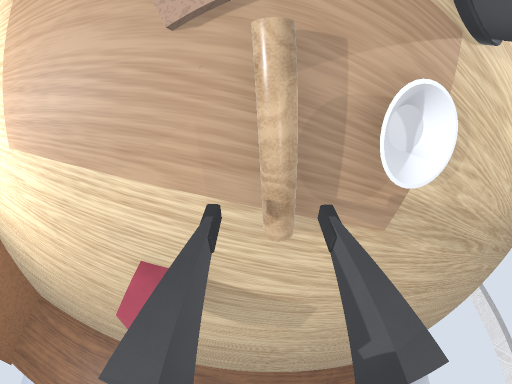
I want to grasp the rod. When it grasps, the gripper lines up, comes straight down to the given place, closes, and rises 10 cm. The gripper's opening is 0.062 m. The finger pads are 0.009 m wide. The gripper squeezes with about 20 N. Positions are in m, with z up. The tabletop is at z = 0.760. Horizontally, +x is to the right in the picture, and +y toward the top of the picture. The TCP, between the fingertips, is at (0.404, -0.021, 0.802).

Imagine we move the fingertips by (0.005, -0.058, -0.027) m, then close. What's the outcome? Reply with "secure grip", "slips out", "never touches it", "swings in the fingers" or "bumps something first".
never touches it
